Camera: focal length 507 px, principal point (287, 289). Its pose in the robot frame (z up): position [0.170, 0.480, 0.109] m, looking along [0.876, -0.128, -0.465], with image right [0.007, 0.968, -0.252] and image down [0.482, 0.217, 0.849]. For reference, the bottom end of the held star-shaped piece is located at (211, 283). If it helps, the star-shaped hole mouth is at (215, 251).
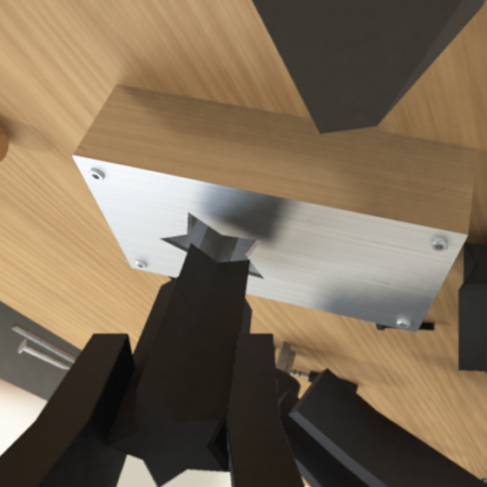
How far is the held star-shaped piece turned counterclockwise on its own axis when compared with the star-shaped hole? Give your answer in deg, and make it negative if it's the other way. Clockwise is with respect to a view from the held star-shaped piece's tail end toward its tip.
+3
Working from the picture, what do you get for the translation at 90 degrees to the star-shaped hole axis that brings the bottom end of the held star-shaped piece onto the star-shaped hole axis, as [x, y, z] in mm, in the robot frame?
[-1.9, -1.9, 0.0]
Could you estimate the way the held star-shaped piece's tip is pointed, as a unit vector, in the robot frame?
[0.50, -0.22, -0.84]
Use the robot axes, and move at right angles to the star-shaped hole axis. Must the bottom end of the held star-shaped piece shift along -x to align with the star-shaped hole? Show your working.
Move right ≈ -2.4 mm, along [0.31, 0.95, 0.00]
Move farther from the camera ≈ -1.2 mm, along [0.95, -0.31, 0.00]
x: -2.4 × 0.31 + -1.2 × 0.95 = -1.9 mm
=> yes
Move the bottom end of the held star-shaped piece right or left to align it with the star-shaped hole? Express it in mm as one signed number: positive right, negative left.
-2.4
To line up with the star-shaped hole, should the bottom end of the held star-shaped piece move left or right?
left
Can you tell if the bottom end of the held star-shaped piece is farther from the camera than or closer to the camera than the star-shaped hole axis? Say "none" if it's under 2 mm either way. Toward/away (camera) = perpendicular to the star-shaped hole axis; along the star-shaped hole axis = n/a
none
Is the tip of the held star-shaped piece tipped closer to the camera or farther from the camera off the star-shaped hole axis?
farther
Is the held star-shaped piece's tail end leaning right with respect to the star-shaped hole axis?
yes
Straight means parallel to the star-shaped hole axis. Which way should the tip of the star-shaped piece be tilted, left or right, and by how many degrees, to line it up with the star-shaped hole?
Right, 3 degrees
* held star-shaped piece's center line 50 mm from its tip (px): (183, 396)
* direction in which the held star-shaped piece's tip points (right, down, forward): [0.00, -0.52, 0.85]
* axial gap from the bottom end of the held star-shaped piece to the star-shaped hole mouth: 10.7 mm
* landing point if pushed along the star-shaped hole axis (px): (222, 255)
